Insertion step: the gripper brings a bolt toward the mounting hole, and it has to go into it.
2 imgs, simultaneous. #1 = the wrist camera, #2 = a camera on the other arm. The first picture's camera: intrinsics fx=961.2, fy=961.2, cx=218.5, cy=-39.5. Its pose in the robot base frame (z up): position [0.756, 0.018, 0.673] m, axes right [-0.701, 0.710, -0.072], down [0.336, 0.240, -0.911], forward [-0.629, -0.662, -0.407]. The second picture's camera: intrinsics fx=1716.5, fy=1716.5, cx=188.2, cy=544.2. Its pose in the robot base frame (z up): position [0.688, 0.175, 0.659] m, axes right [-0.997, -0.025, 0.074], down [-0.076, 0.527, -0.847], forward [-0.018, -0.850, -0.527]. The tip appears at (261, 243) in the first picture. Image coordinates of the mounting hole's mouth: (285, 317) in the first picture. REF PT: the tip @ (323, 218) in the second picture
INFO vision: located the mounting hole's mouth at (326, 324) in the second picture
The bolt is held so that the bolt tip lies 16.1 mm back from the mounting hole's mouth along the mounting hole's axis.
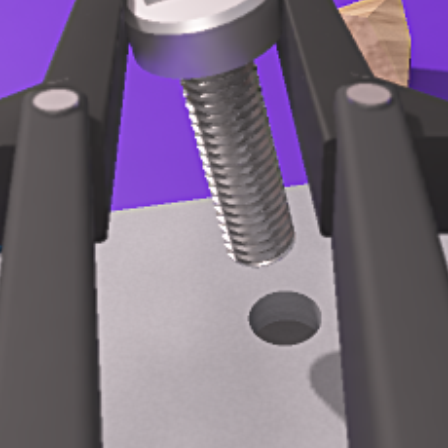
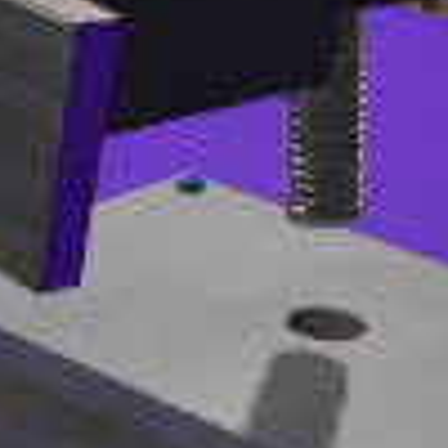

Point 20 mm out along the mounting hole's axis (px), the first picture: (279, 224)
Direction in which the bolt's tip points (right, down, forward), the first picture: [0.21, 0.89, 0.41]
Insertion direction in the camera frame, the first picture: [0.07, 0.91, 0.41]
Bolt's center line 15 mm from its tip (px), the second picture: (324, 117)
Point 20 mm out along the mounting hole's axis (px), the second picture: (342, 200)
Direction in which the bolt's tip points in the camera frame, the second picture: [0.03, 0.89, 0.45]
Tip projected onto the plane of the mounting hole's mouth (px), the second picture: (311, 316)
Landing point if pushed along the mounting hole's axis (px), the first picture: (266, 317)

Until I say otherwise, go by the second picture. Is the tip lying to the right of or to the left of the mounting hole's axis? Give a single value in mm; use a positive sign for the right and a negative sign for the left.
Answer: -2

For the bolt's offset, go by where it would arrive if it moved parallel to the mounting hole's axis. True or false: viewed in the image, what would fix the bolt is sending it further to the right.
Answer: True

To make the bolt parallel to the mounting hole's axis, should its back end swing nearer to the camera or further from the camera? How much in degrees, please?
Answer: Nearer, 5°

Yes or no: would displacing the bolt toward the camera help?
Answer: Yes

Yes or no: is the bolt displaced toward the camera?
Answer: No

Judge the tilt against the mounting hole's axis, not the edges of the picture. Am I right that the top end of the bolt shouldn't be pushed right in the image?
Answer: No
